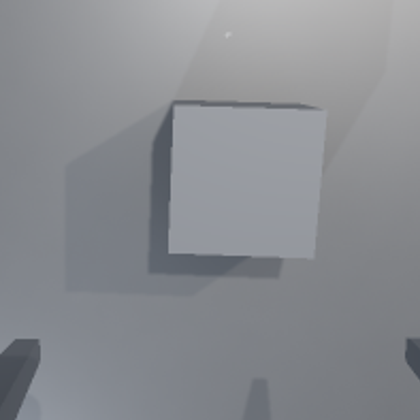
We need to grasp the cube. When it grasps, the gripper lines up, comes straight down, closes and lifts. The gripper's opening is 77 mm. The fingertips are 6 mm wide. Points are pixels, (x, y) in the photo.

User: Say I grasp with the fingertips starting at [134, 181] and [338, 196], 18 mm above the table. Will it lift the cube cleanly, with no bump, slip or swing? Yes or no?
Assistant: Yes
